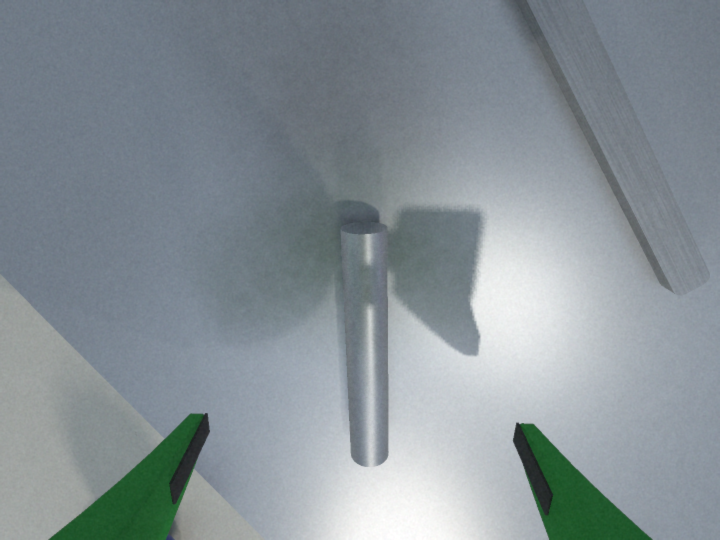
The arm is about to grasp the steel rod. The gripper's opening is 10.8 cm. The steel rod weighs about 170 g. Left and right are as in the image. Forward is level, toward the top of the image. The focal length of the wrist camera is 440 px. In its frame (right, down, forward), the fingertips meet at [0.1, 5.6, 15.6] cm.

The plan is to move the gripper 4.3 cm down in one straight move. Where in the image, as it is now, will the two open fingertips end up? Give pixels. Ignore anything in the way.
[241, 356] and [483, 364]

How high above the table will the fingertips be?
-0.9 cm

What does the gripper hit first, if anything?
The table
